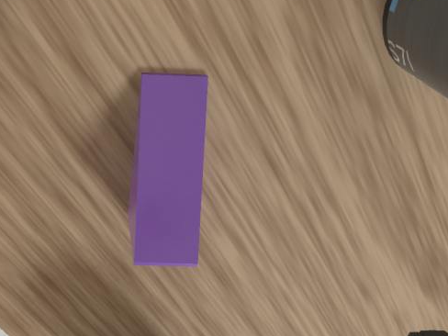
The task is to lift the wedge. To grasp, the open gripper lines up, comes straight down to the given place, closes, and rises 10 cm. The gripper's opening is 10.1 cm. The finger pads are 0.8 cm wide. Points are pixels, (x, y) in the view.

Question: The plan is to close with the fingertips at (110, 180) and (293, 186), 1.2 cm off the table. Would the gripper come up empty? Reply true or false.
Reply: false
